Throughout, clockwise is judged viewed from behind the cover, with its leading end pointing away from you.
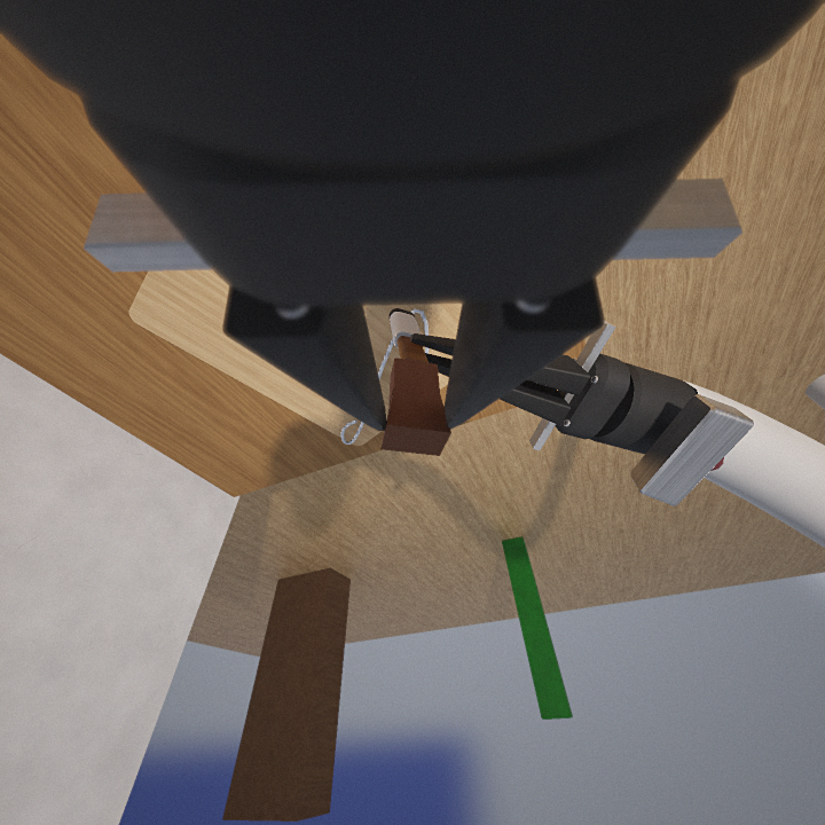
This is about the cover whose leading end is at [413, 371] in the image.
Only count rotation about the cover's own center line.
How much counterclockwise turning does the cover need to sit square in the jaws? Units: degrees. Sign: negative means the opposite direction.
13

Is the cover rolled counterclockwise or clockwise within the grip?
Clockwise
